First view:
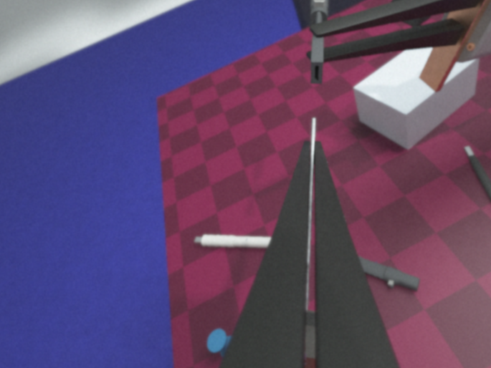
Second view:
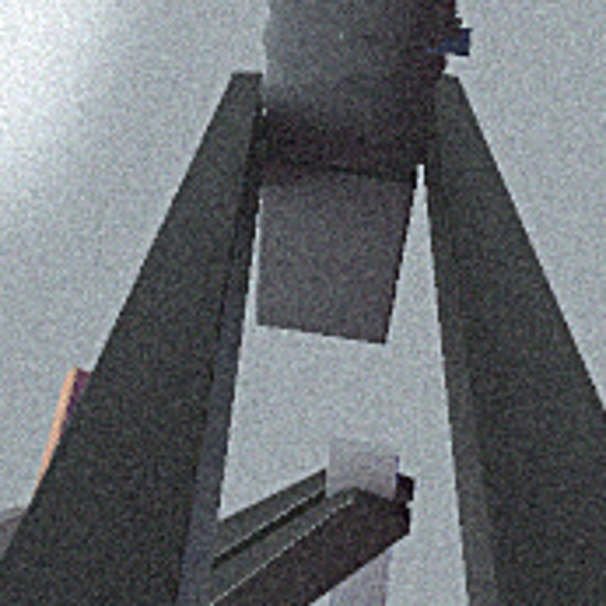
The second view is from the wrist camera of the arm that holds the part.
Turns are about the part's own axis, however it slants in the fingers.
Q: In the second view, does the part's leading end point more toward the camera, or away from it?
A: Away
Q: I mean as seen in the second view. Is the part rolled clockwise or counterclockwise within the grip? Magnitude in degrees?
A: Clockwise, 7 deg
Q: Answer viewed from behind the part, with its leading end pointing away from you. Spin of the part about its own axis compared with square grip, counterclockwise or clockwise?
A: Clockwise
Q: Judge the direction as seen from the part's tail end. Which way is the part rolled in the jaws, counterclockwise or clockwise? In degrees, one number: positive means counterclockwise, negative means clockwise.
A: -7
